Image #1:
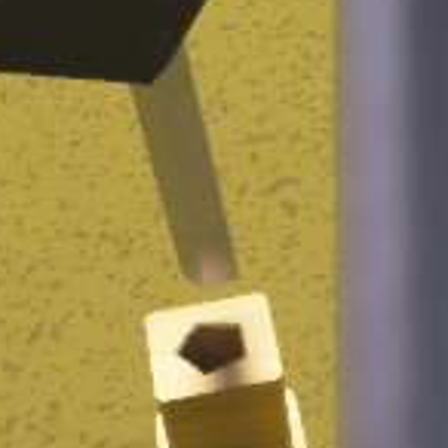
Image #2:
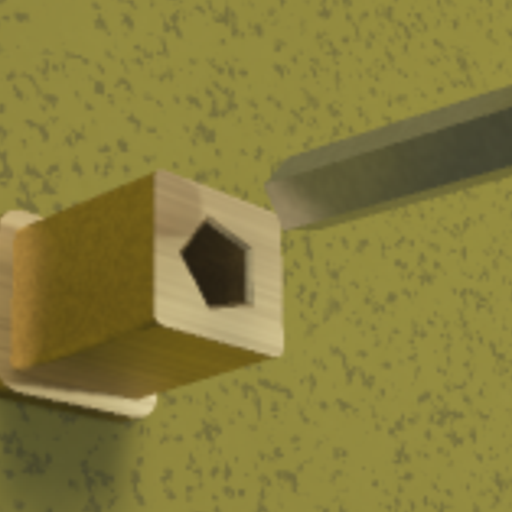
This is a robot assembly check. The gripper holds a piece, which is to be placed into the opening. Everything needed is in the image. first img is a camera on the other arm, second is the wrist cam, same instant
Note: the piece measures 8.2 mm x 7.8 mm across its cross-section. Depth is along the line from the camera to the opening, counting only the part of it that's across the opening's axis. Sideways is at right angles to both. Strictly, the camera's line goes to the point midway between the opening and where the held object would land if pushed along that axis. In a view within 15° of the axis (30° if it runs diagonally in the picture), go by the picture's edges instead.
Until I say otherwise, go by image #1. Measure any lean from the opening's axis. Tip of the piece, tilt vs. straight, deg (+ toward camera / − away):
-5.0°
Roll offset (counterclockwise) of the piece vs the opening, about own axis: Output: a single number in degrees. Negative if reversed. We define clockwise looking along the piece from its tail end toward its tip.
-1.3
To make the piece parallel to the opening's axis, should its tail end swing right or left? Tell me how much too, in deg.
right, 2.6 degrees
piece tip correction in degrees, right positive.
-2.6
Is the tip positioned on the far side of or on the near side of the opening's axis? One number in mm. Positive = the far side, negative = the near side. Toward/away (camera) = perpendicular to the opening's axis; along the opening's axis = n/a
5.8
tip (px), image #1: (213, 270)
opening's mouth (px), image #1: (212, 345)
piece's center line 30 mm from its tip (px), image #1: (173, 117)
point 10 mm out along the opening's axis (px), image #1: (202, 295)
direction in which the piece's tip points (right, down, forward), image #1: [0.12, 0.67, 0.73]
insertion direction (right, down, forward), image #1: [0.09, 0.74, 0.67]
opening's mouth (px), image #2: (221, 265)
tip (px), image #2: (294, 198)
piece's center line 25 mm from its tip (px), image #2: (477, 143)
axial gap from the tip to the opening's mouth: 8.7 mm
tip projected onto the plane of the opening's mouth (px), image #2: (235, 220)
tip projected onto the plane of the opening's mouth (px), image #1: (221, 313)
